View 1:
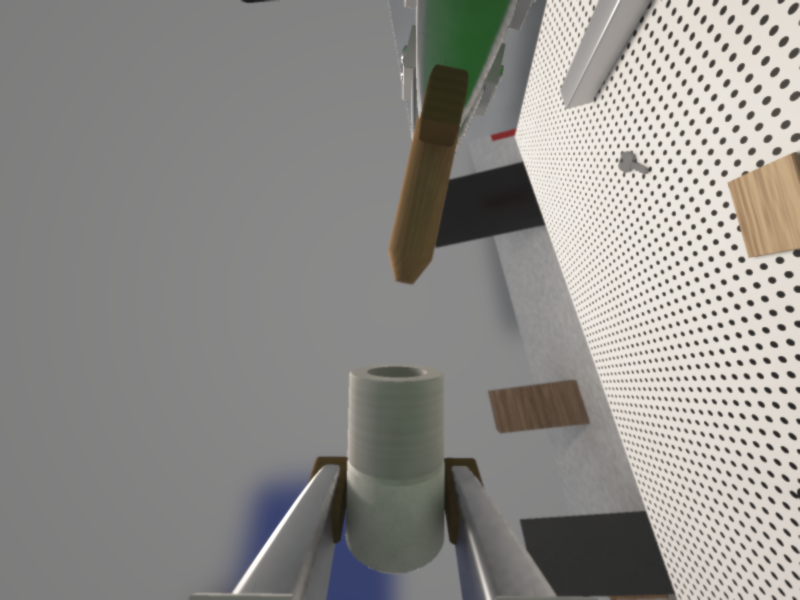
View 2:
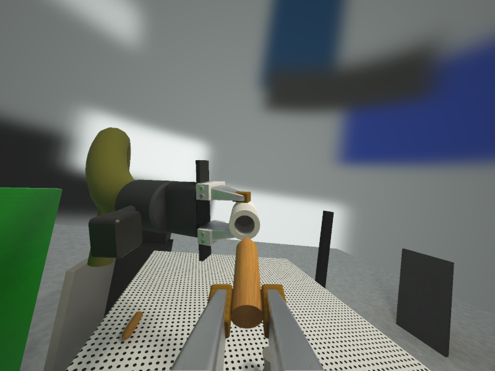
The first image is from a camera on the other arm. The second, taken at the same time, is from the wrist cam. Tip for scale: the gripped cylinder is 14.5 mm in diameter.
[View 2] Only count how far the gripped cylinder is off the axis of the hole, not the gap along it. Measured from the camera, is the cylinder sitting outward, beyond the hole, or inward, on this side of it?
Outward

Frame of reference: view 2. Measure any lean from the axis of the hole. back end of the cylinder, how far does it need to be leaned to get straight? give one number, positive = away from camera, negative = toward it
-12°

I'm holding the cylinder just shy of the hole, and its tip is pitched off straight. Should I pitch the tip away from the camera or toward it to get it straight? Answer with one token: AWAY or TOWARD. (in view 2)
AWAY
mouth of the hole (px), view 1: [396, 371]
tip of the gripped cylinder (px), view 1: [404, 282]
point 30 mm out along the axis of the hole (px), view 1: [397, 274]
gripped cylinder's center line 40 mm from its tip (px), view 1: [429, 163]
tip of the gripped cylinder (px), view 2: [246, 240]
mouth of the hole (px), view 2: [244, 225]
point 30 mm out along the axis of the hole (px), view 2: [244, 239]
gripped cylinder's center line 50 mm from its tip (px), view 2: [246, 307]
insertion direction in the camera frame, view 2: [-0.02, -0.11, 0.99]
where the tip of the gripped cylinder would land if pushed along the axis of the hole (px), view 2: [246, 227]
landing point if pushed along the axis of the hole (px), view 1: [403, 370]

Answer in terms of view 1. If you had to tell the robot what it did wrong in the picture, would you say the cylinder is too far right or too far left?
I'd say it's too far right.

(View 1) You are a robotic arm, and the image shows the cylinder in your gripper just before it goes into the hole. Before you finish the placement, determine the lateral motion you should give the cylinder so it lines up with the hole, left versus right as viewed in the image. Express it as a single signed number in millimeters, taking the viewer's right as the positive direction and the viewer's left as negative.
-2.0 mm
